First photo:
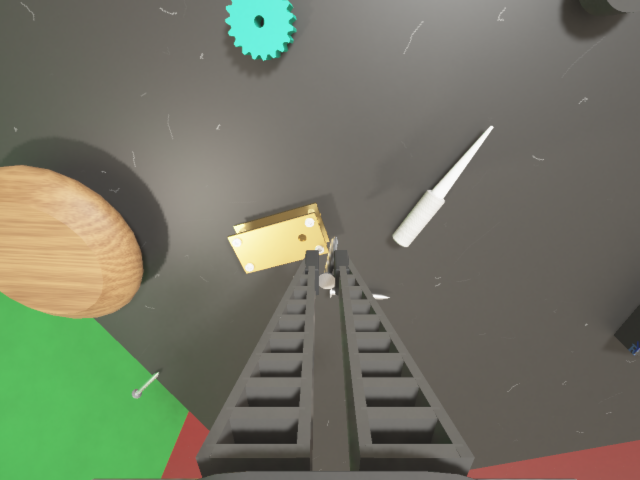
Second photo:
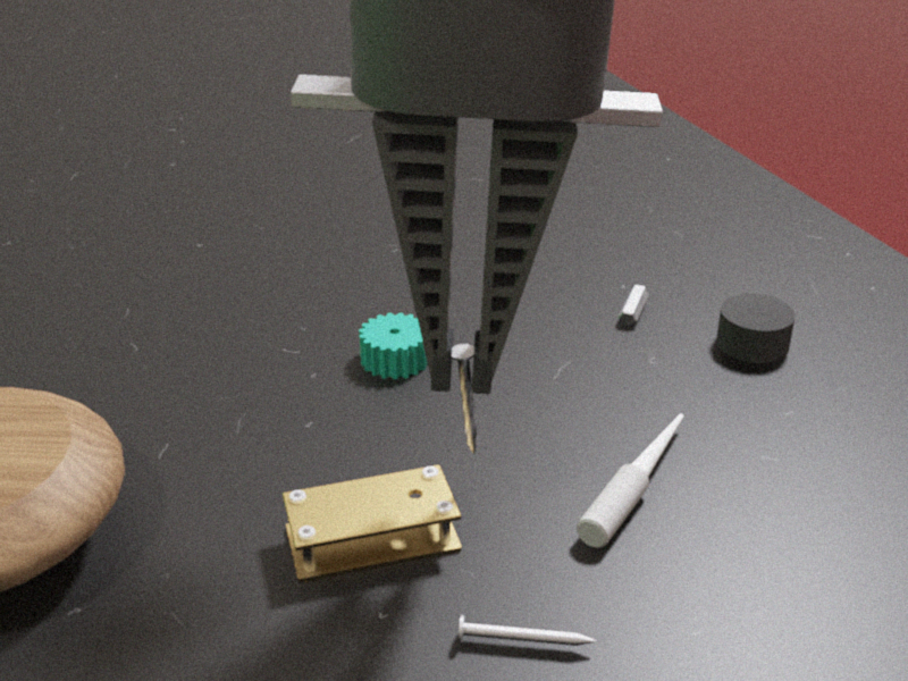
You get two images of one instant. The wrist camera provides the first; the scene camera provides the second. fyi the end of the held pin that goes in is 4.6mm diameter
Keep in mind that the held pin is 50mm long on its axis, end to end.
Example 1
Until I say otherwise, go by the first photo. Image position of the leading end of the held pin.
(335, 236)
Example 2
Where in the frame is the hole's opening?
(302, 237)
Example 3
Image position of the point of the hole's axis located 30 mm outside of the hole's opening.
(298, 260)
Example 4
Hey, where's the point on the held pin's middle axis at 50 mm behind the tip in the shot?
(326, 281)
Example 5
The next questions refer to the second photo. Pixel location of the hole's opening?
(415, 494)
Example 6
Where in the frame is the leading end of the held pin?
(473, 453)
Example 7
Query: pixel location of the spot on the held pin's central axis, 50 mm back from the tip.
(462, 351)
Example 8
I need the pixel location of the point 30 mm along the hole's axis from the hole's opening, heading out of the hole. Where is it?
(413, 435)
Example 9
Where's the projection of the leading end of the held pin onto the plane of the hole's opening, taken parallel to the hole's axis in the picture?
(473, 480)
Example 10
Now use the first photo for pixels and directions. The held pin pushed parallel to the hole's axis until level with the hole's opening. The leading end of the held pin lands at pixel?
(335, 226)
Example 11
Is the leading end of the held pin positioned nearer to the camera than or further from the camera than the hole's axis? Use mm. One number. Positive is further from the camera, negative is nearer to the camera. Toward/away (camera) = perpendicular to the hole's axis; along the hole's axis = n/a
-11.6
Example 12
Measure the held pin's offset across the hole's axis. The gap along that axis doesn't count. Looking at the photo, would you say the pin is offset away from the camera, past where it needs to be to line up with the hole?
No
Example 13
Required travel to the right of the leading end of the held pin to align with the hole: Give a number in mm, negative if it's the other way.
-22.7
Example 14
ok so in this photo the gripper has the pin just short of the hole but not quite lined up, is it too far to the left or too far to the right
too far to the right
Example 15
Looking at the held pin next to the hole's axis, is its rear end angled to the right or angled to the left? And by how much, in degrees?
left, 5°
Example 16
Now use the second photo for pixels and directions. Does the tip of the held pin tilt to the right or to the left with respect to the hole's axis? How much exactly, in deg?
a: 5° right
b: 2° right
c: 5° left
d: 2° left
a
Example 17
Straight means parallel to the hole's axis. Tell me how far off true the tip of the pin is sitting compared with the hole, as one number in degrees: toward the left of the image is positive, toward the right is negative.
-5°
